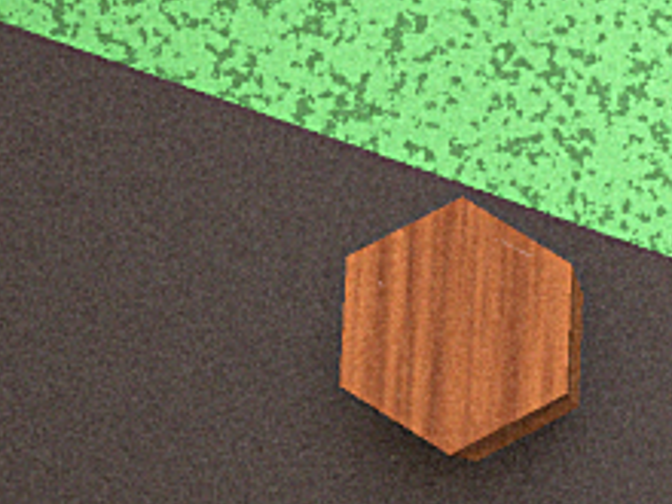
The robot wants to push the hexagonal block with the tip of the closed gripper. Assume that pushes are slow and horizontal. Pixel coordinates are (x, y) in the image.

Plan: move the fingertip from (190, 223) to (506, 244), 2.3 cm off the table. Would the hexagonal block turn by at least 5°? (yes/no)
yes
